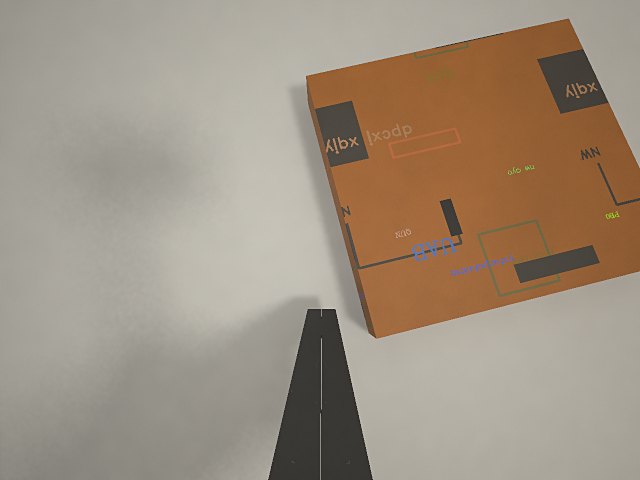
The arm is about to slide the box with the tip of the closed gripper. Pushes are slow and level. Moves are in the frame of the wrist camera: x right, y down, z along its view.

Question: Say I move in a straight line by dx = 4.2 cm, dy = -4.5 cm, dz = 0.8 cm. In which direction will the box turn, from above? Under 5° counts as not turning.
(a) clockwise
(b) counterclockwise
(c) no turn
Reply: c
